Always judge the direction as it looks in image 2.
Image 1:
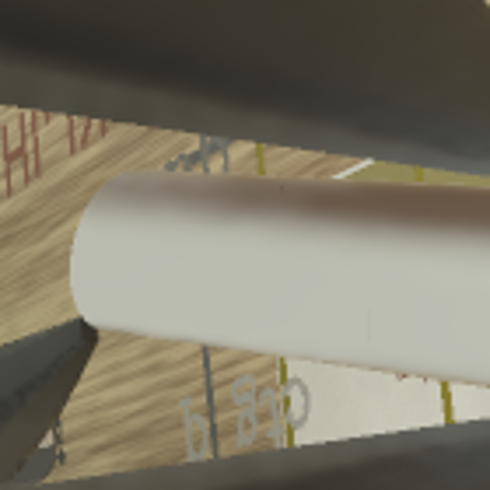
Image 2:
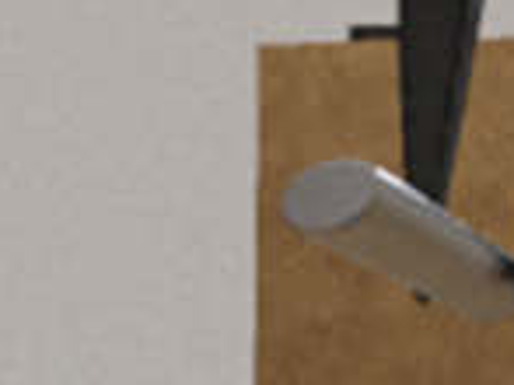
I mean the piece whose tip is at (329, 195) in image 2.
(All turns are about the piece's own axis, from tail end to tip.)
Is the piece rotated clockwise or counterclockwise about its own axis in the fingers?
Counterclockwise
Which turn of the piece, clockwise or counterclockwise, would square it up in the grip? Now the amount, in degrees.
Clockwise, 15°
